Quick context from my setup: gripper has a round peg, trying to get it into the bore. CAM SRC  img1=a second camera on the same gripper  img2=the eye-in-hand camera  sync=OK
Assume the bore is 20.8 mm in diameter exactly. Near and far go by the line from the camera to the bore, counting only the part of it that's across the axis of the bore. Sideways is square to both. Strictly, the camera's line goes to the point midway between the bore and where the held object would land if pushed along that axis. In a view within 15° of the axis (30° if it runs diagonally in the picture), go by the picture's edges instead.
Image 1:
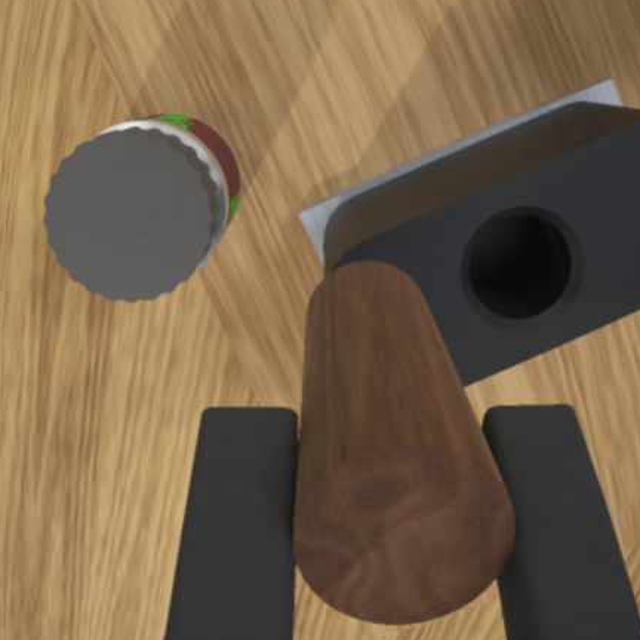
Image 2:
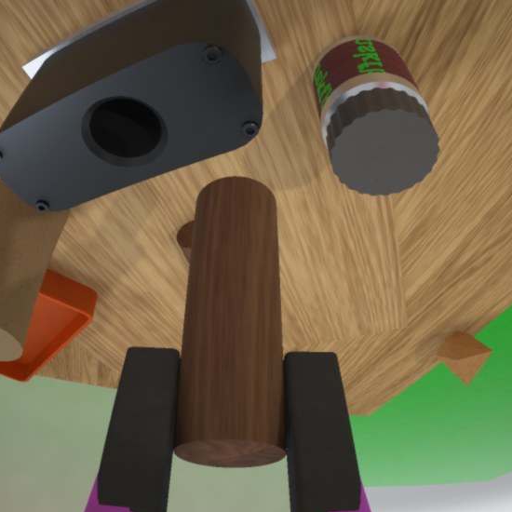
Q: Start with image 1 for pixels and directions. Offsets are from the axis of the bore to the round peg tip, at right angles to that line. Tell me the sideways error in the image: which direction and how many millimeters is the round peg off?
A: Left, 26.9 mm
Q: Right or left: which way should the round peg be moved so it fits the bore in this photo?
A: right
